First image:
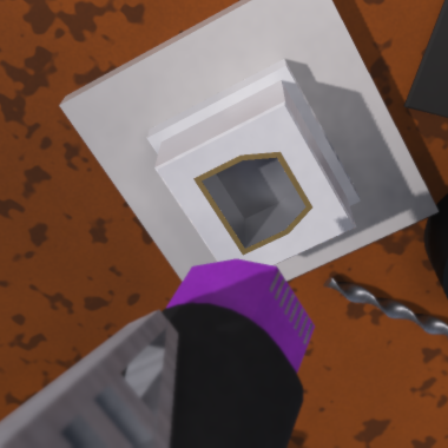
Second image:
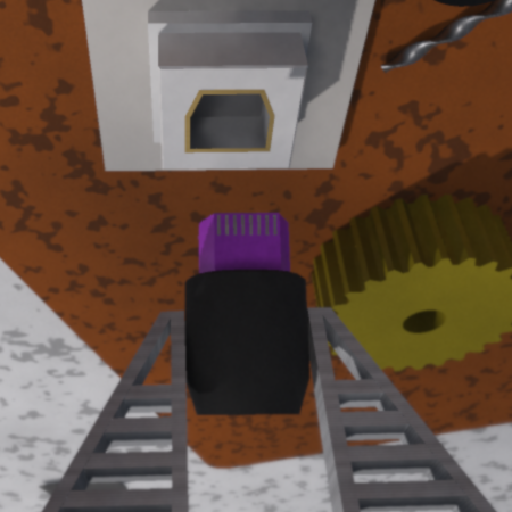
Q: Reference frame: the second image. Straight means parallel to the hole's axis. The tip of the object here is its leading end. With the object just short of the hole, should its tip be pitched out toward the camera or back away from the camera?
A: Back away from the camera
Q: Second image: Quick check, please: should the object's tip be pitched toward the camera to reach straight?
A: No
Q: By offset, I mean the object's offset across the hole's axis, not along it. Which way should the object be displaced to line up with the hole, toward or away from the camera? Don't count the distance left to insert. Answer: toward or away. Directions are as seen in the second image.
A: toward
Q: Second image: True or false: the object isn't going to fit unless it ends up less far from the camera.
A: True
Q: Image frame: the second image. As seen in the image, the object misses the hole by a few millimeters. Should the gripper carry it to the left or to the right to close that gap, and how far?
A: To the left, 0.7 mm
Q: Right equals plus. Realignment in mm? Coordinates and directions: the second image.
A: -0.7 mm
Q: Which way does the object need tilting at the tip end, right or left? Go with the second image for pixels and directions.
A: Left
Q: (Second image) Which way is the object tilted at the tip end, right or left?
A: Right
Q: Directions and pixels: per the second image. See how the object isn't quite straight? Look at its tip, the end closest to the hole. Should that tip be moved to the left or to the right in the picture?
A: Left
